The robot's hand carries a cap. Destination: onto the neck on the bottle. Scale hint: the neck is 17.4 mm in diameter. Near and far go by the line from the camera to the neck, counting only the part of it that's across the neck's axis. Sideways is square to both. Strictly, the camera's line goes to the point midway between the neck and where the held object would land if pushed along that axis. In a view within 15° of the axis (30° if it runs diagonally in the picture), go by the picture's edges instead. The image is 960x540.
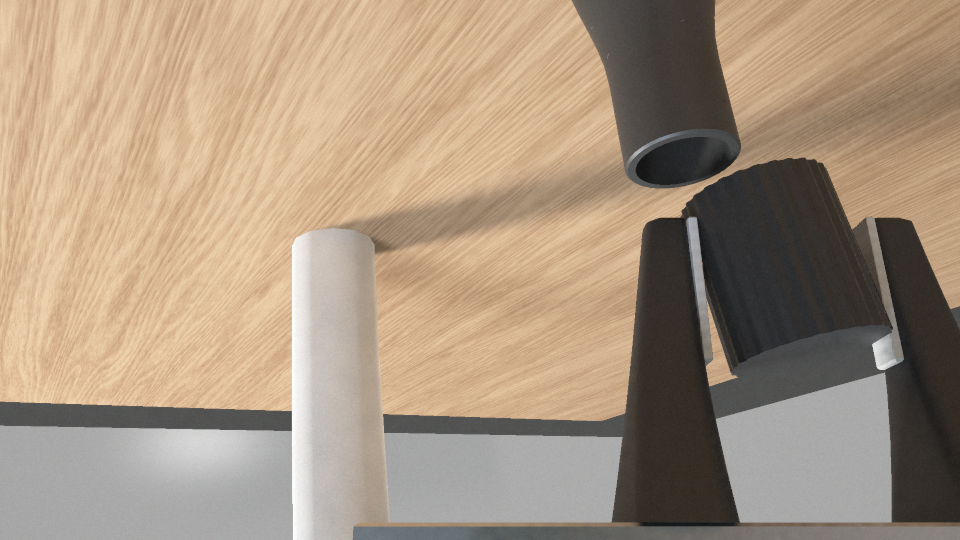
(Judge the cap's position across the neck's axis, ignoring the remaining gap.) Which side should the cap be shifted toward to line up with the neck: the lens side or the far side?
the lens side

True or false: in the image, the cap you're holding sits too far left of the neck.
False

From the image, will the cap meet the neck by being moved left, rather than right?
Yes

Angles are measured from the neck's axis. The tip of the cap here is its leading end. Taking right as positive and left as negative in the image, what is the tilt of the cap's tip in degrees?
-5°

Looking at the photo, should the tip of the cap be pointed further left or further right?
It should be pointed further right.

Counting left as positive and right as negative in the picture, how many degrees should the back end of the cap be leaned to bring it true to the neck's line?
5°
